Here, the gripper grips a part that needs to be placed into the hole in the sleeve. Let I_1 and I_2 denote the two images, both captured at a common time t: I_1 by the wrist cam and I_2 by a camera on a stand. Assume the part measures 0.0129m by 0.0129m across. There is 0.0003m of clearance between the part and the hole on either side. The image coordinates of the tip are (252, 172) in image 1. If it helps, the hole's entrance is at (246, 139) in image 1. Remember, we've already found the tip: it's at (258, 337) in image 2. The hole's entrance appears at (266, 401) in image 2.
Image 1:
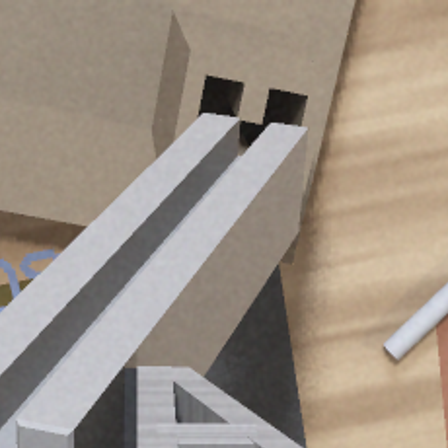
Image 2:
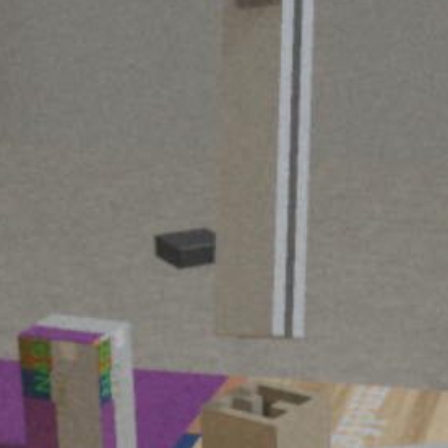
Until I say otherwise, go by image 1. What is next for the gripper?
Swing the part's tail end 21° to the right and 6° toward the top of the picture, pivoting on its tip. Turn it 8° clockwise, as seen from its tail end. Move the part 1.5 mm toward the top of the picture. Then push it straight in.
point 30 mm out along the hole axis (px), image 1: (272, 192)
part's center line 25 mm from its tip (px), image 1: (192, 247)
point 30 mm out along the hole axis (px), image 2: (263, 252)
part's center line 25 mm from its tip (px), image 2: (262, 207)
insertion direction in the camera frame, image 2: [0.00, 0.94, 0.35]
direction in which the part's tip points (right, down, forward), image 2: [-0.03, 1.00, -0.01]
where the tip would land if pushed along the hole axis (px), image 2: (259, 399)
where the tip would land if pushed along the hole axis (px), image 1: (242, 151)
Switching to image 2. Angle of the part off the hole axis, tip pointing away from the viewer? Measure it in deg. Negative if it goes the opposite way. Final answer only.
-21
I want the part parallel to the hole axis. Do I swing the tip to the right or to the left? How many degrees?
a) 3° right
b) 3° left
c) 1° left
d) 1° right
a
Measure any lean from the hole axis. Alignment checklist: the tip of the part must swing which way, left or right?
right
